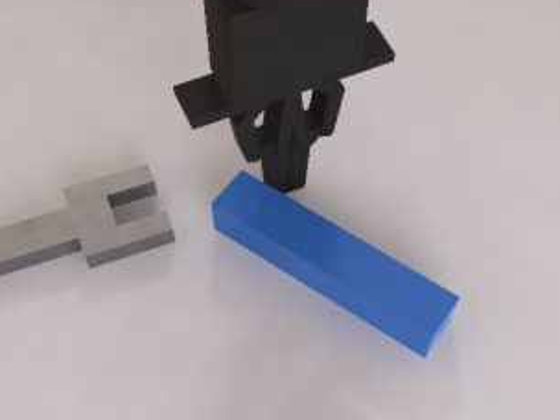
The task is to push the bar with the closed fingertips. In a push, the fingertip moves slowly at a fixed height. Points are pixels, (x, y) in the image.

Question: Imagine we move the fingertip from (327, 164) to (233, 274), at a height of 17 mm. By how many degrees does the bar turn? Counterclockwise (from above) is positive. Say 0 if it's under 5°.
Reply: 43
